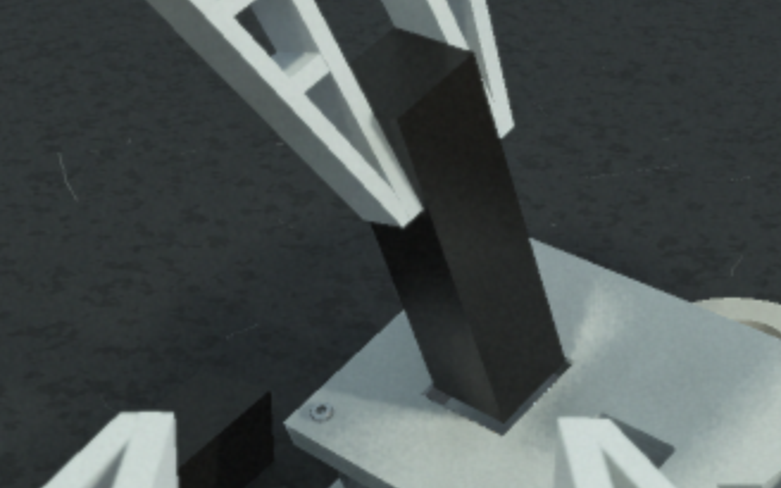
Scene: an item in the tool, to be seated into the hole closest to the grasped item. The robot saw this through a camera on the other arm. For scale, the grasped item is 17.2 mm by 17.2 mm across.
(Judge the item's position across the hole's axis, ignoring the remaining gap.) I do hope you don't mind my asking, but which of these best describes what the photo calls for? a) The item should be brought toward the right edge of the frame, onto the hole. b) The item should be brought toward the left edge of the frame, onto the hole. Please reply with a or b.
b
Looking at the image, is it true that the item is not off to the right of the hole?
No
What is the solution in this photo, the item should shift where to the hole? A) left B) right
A
